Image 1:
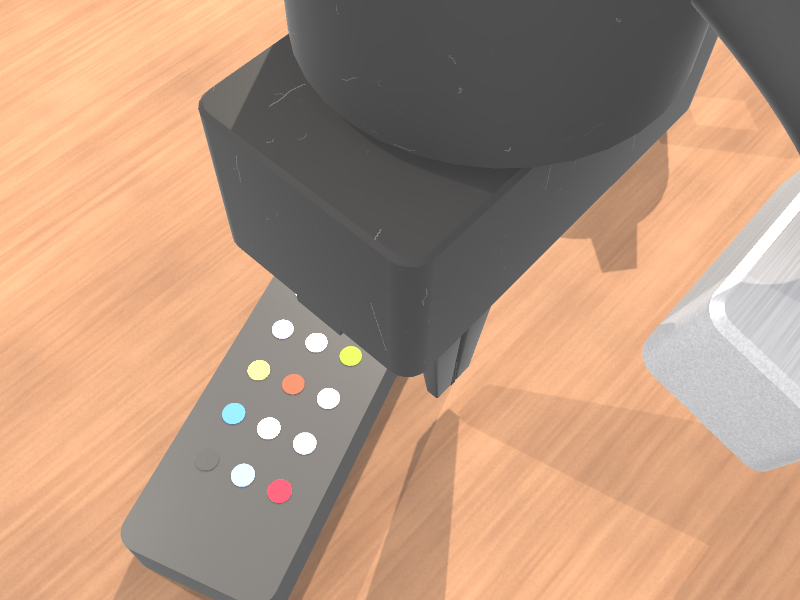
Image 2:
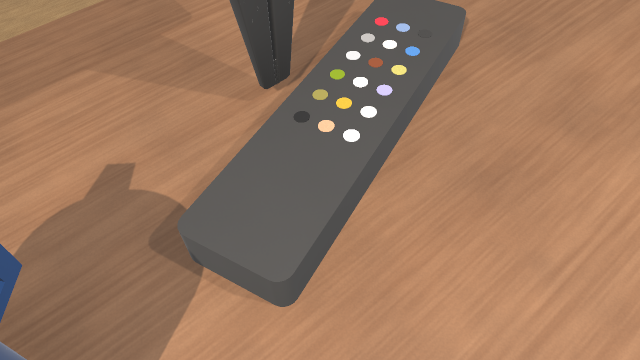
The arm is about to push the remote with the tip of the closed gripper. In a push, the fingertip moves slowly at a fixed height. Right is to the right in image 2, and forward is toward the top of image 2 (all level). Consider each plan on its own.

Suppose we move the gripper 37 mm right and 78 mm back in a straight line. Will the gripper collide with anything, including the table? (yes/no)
yes

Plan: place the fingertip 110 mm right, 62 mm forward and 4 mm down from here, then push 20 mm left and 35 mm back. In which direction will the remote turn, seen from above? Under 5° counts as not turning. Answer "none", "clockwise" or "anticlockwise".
none

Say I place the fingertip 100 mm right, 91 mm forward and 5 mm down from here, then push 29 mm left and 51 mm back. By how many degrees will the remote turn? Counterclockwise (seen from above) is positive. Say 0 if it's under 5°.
0

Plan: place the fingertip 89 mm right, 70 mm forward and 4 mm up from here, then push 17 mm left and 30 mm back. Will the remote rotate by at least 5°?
No.

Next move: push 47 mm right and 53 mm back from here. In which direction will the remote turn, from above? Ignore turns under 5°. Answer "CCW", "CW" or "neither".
CCW

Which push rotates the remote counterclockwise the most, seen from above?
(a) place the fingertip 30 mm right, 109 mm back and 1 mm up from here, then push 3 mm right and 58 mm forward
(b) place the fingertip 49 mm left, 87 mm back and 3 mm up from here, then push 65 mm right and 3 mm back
(b)

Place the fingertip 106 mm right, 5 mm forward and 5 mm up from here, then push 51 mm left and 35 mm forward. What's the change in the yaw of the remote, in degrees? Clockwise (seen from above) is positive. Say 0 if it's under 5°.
-22

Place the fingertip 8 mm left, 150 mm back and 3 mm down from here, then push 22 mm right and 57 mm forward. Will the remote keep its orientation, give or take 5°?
Yes.

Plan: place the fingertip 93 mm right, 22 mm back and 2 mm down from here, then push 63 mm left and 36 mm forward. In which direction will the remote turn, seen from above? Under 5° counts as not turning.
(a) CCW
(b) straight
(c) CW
a

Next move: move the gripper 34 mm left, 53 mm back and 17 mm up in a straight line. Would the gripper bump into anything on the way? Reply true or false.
false
